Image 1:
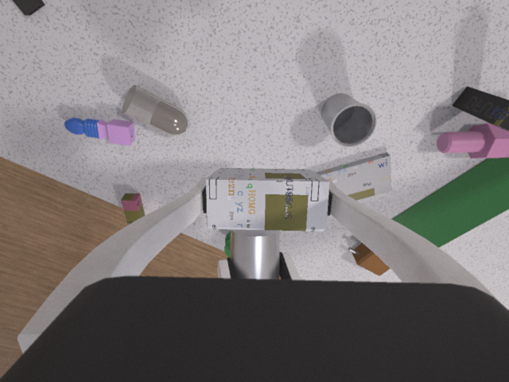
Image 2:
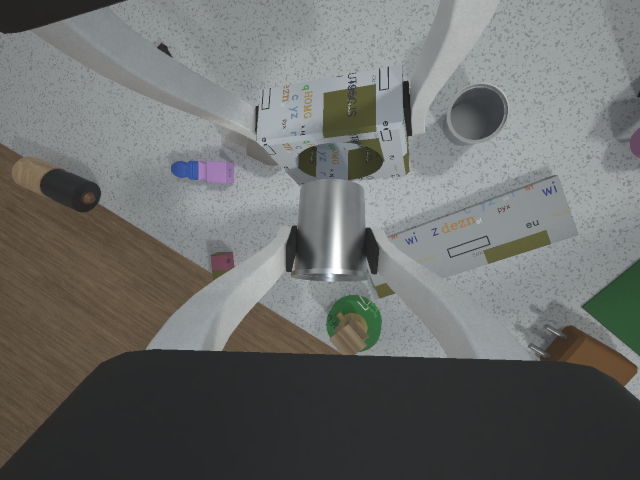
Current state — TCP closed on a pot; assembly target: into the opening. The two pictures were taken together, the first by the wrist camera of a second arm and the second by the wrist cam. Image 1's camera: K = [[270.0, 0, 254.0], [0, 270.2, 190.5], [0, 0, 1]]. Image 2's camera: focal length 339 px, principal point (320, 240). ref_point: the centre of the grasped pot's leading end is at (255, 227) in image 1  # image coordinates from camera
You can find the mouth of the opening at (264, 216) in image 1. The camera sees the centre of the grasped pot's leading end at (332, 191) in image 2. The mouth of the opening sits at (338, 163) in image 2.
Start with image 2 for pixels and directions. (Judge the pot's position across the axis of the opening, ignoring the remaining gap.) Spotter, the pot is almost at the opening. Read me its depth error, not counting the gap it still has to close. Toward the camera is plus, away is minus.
-9.4 mm
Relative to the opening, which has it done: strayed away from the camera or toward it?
away
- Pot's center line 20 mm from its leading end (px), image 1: (254, 256)
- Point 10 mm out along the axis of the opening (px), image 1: (263, 231)
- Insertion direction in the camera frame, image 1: [0.02, -0.98, -0.20]
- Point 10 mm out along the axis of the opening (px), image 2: (338, 183)
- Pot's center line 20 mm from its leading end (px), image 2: (331, 229)
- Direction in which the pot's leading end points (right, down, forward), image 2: [0.03, -0.98, 0.21]
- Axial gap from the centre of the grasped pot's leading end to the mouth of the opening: 10.4 mm
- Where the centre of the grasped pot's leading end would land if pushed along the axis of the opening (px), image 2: (332, 171)
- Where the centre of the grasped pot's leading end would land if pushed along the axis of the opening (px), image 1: (255, 212)
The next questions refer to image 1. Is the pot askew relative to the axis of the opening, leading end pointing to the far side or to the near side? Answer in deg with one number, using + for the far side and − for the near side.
0
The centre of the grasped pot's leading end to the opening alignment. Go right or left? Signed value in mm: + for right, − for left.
5.4
